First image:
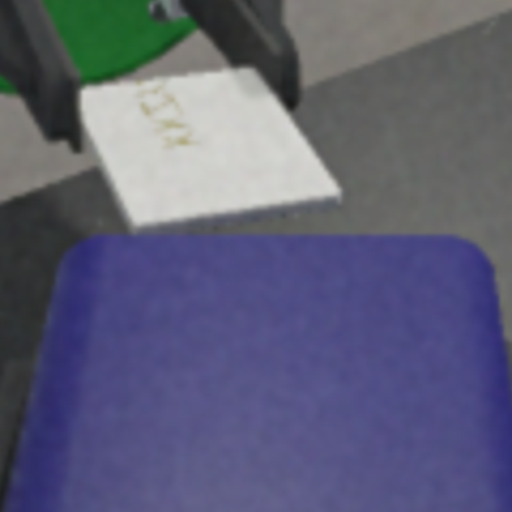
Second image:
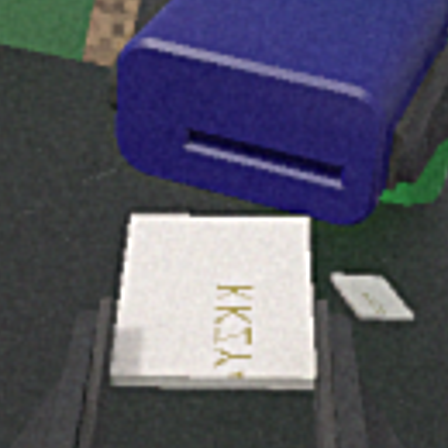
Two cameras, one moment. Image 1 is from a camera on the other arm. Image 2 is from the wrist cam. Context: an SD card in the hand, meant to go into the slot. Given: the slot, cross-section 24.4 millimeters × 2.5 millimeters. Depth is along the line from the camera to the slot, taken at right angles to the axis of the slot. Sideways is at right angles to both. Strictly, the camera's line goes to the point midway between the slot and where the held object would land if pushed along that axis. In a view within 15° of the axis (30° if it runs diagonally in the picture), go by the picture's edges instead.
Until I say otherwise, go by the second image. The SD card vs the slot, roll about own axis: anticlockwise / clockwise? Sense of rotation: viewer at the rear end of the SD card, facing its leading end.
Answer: Anticlockwise

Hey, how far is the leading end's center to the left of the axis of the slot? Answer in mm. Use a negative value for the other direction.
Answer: 0

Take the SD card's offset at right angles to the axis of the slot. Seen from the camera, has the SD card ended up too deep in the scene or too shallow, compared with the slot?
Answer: Too shallow

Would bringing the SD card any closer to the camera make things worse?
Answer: Yes

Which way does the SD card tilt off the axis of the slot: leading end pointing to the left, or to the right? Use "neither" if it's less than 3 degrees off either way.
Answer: Left

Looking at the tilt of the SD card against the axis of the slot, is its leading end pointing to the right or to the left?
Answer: Left

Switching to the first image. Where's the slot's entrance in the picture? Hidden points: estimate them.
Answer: (243,348)

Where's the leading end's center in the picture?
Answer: (240,216)

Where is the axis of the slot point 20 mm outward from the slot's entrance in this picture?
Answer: (250,234)

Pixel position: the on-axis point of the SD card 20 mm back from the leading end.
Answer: (189,130)

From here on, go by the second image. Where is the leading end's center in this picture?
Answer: (219,222)

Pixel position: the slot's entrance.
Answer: (262,157)

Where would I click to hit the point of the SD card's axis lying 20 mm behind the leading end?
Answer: (215,316)

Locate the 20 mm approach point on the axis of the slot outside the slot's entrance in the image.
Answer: (213,226)

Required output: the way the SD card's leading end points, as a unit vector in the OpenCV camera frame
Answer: [0.02, -0.57, 0.82]

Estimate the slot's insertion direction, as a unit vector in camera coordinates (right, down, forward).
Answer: [0.36, -0.50, 0.78]

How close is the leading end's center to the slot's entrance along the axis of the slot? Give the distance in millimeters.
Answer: 21 mm

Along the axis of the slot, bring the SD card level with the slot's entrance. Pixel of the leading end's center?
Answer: (270,149)

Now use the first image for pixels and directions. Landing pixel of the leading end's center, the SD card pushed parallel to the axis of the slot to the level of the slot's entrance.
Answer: (232,336)
